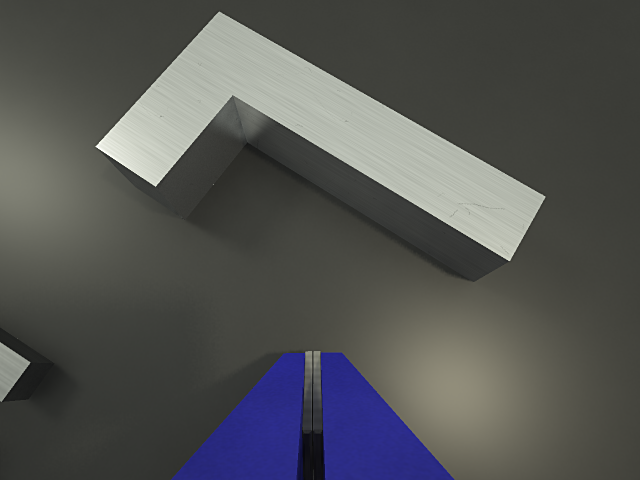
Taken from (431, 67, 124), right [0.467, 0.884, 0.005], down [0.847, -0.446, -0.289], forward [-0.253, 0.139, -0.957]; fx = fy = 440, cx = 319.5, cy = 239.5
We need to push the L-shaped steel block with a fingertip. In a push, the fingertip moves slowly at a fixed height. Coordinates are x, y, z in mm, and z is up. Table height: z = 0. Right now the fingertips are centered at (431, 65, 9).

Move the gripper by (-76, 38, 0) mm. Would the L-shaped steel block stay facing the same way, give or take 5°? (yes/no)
no

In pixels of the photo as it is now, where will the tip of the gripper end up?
(308, 86)

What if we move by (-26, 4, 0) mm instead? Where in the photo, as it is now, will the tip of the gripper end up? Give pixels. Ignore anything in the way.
(280, 280)
